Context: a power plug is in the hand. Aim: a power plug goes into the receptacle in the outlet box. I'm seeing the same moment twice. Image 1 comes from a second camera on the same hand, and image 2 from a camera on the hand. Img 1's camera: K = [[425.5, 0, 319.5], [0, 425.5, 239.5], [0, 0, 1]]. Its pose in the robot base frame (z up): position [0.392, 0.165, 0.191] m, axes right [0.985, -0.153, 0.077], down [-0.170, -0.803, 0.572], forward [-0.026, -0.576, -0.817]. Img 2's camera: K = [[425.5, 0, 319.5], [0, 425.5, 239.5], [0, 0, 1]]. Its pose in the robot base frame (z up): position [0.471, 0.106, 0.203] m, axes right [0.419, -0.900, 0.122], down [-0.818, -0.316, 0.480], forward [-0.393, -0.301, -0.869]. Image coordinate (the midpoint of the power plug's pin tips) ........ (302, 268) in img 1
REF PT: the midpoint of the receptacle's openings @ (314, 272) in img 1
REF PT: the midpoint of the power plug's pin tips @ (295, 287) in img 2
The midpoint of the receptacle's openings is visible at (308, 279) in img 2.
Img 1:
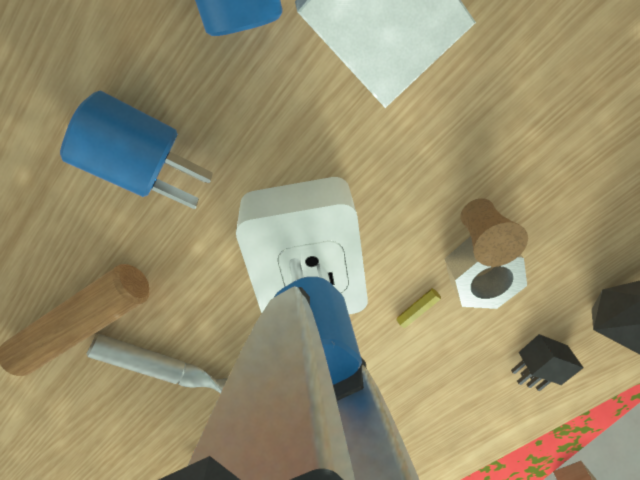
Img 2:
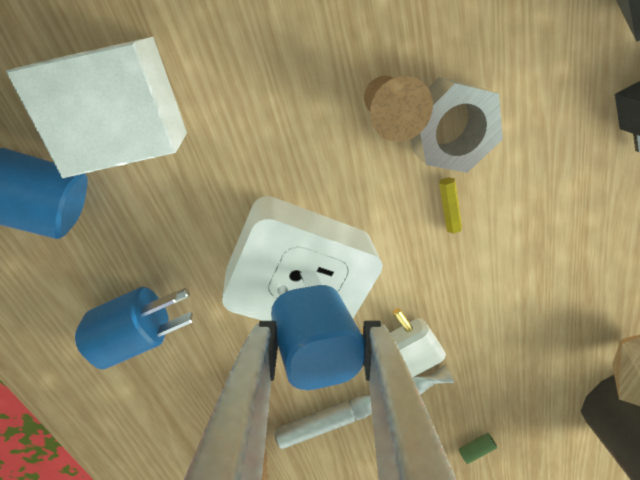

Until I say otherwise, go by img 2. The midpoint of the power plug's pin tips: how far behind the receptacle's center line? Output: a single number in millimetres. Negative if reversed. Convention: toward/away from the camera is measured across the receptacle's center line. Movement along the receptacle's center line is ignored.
1.6
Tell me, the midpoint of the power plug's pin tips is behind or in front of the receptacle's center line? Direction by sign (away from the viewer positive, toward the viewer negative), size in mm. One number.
1.6
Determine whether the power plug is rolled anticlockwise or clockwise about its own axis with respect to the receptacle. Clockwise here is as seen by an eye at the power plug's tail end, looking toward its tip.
Anticlockwise
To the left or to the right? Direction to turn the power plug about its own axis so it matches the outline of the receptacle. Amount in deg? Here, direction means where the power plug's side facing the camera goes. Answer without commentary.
25° right
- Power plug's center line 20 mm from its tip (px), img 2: (307, 314)
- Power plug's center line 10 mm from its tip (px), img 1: (306, 286)
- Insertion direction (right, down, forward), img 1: [-0.08, -0.57, 0.82]
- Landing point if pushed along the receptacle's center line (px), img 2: (295, 285)
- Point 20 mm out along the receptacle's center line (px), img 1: (317, 304)
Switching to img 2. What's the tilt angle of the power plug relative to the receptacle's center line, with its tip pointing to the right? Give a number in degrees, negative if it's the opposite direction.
-9
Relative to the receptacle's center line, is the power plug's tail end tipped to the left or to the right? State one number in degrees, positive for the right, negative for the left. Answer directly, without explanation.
9
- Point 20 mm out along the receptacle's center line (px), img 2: (313, 308)
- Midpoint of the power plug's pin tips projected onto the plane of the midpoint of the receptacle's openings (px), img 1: (302, 266)
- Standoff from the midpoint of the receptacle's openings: 1.5 mm
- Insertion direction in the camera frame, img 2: [-0.12, -0.48, 0.87]
